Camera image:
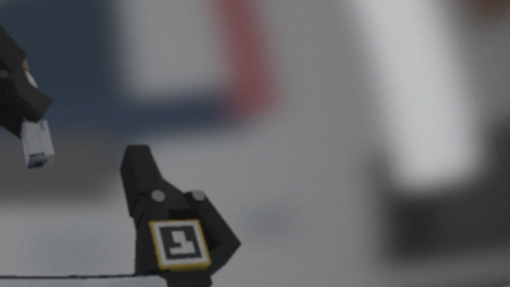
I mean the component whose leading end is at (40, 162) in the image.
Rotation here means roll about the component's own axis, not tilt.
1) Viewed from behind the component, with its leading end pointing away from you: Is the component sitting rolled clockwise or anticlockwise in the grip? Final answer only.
Clockwise
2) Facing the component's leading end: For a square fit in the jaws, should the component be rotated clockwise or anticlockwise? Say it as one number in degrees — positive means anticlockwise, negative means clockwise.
-17
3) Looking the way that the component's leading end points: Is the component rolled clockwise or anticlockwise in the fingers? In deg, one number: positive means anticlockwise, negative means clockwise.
-17
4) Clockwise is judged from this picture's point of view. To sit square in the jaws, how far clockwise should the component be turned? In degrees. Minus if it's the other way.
17
